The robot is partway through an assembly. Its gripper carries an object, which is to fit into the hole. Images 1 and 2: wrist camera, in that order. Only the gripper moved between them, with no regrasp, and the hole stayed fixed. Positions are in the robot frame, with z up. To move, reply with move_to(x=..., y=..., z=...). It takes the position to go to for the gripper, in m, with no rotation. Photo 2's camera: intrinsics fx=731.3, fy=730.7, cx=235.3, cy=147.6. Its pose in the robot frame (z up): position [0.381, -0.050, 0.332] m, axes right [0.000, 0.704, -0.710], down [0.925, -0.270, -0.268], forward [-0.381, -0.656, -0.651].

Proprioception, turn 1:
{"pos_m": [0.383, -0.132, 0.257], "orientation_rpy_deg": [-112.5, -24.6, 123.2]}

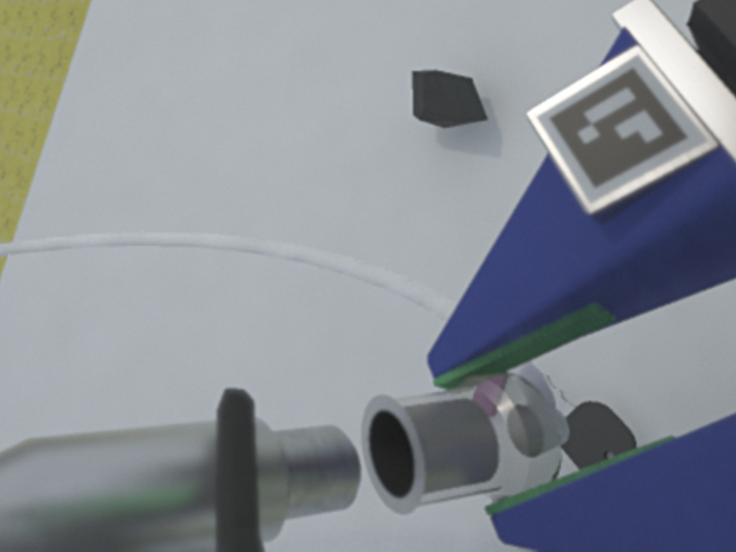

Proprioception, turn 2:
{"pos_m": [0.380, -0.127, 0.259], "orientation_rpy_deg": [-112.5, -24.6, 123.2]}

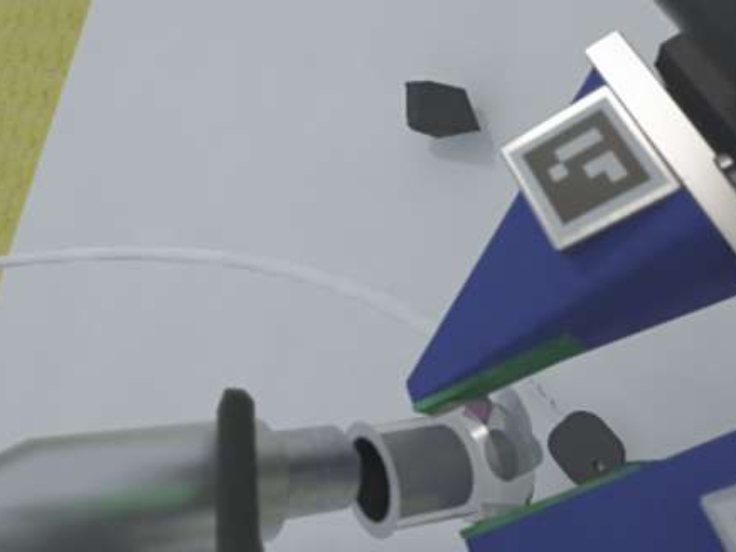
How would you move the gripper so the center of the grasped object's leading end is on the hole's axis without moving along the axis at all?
move_to(x=0.383, y=-0.130, z=0.257)

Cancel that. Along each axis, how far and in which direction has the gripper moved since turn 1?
[-0.003, 0.005, 0.002]
